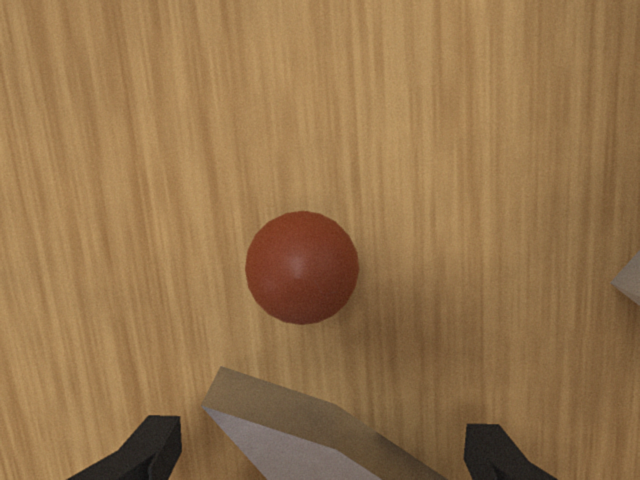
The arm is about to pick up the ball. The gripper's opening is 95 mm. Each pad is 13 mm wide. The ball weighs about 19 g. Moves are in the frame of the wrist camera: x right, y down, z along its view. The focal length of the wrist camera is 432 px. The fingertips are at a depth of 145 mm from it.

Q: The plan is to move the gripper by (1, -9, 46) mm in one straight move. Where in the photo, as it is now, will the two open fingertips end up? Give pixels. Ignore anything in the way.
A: (216, 366) and (431, 371)

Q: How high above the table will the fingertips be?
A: -11 mm

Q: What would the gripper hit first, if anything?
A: The table
